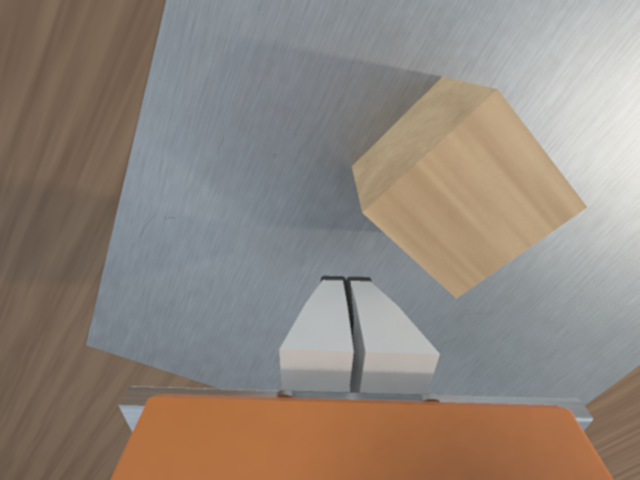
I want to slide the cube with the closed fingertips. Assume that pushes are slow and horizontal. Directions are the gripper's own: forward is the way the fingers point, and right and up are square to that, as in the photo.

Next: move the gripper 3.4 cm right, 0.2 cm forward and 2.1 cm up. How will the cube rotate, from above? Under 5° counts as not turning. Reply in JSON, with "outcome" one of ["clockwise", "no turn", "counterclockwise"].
{"outcome": "counterclockwise"}

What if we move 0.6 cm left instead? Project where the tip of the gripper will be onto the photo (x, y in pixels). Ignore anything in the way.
[328, 291]

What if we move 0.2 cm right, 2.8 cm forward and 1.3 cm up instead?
[348, 223]
